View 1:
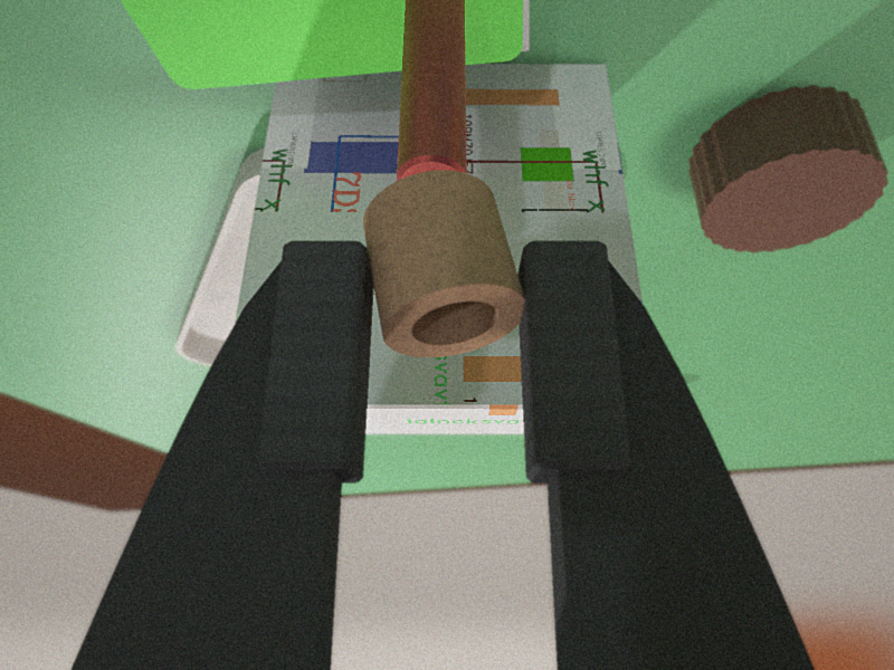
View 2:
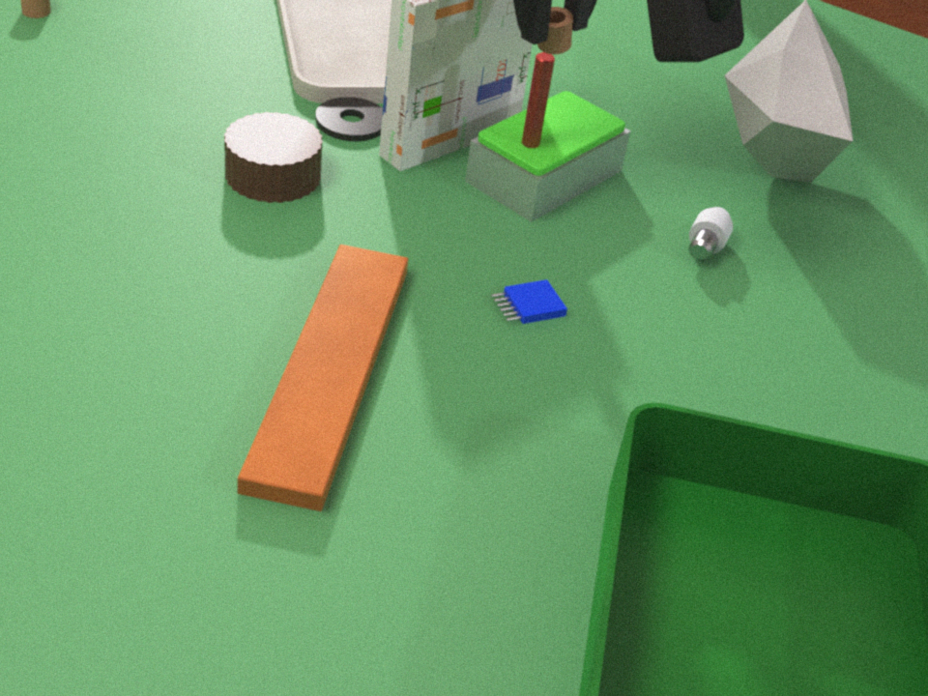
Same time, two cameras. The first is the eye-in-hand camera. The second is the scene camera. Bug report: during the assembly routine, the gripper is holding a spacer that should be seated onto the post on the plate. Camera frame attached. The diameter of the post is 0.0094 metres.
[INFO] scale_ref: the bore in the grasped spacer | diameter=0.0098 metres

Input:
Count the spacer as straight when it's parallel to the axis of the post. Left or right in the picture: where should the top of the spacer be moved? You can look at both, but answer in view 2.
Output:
Right
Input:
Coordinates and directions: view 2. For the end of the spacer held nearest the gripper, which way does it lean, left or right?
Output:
left
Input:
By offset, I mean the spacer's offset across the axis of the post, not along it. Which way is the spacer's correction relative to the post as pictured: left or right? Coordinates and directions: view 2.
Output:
Left
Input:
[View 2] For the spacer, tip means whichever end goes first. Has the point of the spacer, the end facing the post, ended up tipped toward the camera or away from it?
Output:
Away from it
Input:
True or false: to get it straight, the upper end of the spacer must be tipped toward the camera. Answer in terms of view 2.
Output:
False
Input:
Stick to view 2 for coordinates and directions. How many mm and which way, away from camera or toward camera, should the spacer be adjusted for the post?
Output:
2.7 mm away from the camera.
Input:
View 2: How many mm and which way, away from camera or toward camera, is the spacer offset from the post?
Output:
2.7 mm toward the camera.
